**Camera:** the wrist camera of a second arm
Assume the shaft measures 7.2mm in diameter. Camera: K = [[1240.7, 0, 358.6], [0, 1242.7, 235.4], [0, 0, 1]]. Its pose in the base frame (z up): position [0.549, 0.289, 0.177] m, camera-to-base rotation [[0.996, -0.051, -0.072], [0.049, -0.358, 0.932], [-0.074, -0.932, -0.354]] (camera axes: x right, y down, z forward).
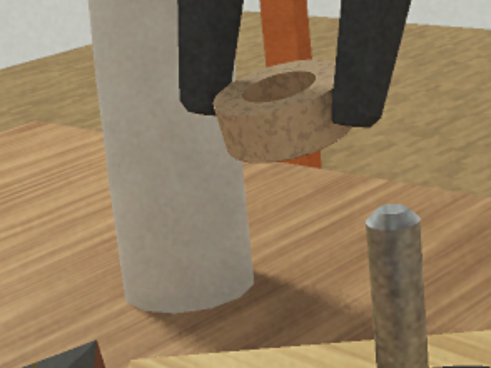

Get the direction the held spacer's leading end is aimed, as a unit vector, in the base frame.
[0.15, 0.12, -0.98]
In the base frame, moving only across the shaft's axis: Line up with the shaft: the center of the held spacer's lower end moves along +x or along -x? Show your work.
Move right ≈ 12.1 mm, along [1.00, 0.09, 0.00]
Move to the far side ≈ -0.9 mm, along [-0.09, 1.00, 0.00]
x: 12.1 × 1.0 + -0.9 × -0.09 = 12.2 mm
Final answer: +x
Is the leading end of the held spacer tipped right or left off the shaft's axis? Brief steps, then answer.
Leading end at (292,133)
10 mm back along its center line: (271,61)
If it were straight, that would be at (284,56)
The difference has a component of 12.9 px left
At about 8.01 px/mm, that's 12.9 / 8.01 = 1.6 mm
Its top leans asin(1.6 / 10) = 9° that way, so its leading end points right
Final answer: right
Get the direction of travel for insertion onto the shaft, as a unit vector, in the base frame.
[0.00, 0.00, -1.00]
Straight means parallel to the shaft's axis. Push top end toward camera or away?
away
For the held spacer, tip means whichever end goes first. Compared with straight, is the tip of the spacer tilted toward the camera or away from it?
The tip is tilted 6° away from the camera.
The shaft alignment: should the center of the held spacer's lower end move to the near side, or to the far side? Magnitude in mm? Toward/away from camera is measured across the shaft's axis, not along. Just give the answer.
near side, 0.9 mm
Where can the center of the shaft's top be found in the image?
(391,209)
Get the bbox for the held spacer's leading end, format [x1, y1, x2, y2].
[228, 105, 357, 164]
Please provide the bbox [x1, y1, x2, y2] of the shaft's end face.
[376, 203, 407, 214]
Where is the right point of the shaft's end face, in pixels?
(407,207)
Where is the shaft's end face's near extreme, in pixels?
(392,214)
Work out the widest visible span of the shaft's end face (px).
31 px
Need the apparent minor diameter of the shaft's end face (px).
10 px
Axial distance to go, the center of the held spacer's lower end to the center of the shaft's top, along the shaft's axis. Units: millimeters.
11.0 mm
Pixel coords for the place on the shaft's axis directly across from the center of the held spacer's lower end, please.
(386,128)
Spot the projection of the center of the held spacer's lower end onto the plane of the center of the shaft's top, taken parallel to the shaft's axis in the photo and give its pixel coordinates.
(300,214)
